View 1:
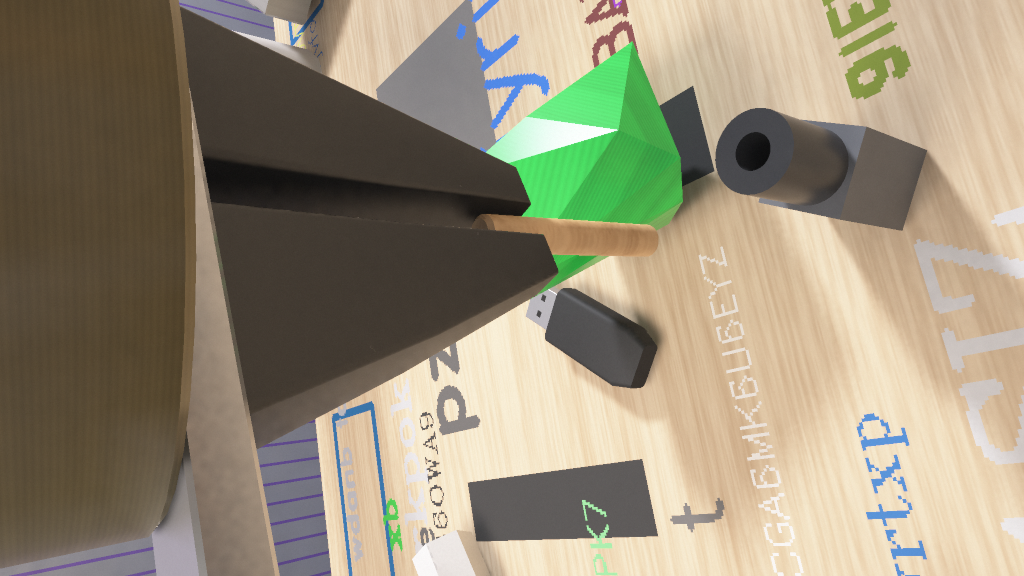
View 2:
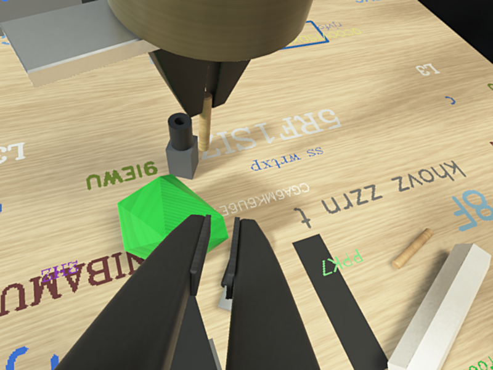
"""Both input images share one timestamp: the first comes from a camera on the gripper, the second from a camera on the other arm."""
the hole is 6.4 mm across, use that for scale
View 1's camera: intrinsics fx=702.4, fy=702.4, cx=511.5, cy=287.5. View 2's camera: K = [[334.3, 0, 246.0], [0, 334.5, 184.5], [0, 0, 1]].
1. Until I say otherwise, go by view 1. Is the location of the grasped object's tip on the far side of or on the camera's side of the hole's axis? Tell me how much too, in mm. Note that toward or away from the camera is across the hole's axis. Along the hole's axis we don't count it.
17.4 mm to the far side
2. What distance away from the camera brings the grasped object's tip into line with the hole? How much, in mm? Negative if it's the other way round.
-17.4
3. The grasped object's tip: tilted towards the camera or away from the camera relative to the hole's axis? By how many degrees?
1 degree towards
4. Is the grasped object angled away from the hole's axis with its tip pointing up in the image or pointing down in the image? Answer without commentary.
up
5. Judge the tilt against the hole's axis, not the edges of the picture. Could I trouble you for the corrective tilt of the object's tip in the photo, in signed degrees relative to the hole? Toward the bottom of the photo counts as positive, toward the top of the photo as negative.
+2°
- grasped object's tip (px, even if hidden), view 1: [648, 240]
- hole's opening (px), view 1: [752, 151]
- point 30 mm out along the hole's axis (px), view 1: [635, 120]
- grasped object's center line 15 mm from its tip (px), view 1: [592, 238]
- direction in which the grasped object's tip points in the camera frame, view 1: [0.77, -0.01, 0.63]
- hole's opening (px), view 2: [179, 121]
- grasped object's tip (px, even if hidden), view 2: [203, 148]
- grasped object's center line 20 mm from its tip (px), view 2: [204, 123]
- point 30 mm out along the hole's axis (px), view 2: [176, 80]
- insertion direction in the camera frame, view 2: [-0.10, 0.56, 0.82]
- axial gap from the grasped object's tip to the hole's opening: 0.2 mm
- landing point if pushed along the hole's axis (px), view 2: [203, 148]
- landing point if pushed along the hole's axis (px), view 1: [649, 240]
